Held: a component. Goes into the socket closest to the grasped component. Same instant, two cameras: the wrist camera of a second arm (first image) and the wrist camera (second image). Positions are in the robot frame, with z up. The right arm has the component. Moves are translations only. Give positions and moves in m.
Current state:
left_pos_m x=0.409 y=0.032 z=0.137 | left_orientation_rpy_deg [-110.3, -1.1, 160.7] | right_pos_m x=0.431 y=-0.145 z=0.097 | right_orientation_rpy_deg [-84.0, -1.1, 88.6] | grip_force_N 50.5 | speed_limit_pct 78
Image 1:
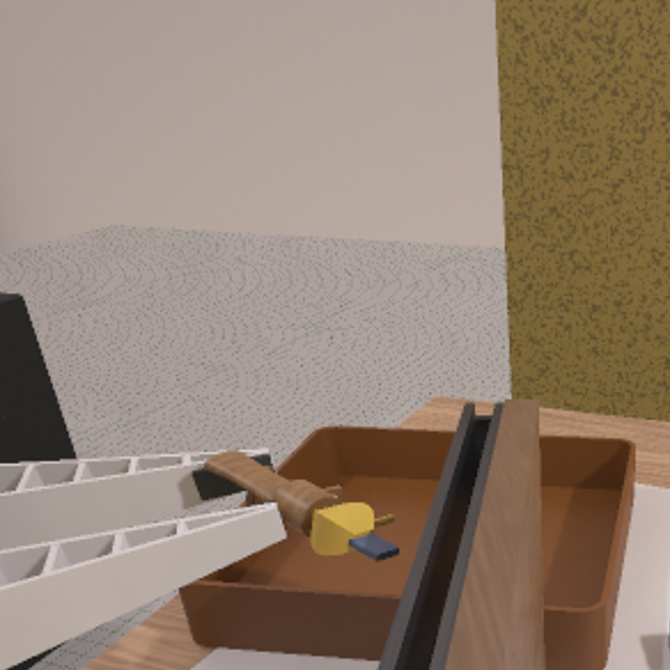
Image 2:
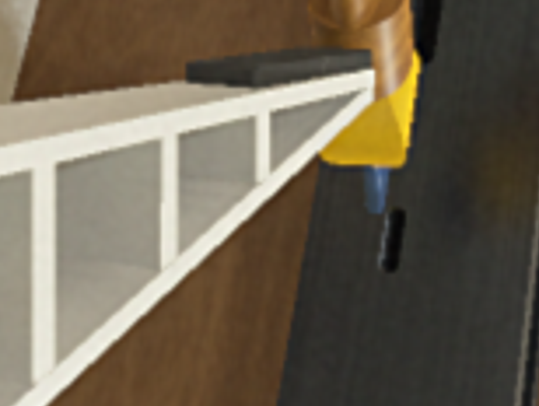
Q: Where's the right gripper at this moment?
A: x=0.431 y=-0.145 z=0.097

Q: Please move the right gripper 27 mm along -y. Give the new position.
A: x=0.431 y=-0.172 z=0.097

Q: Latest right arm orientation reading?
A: [-84.0, -1.1, 88.6]
